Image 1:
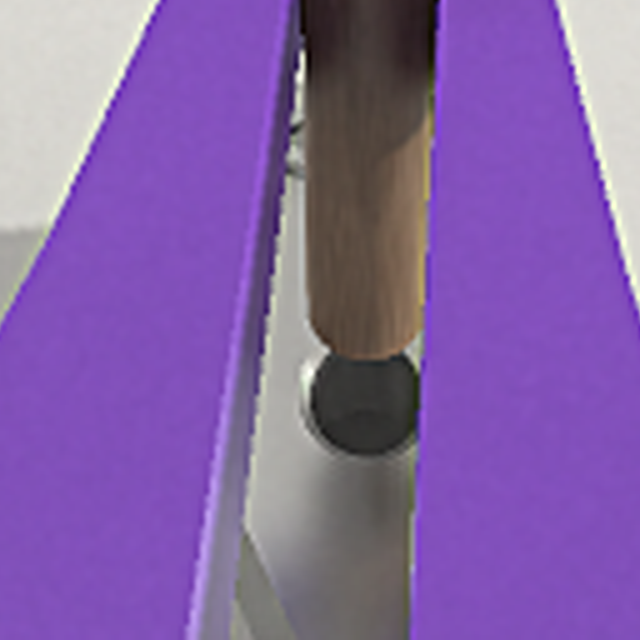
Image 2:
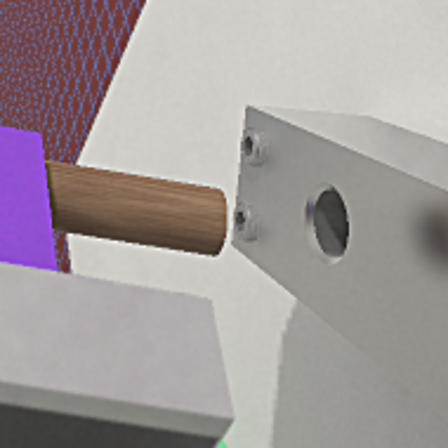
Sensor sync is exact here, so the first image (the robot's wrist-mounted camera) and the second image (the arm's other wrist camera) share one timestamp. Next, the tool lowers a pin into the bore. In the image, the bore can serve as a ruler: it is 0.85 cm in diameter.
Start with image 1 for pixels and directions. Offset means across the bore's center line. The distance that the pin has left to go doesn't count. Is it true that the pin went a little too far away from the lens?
No
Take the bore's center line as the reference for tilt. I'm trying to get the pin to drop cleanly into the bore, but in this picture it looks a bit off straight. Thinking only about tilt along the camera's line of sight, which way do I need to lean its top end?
Toward the camera
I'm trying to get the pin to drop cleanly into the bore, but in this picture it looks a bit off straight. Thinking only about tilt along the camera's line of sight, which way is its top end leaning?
Away from the camera
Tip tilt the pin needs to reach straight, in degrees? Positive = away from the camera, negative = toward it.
+7°
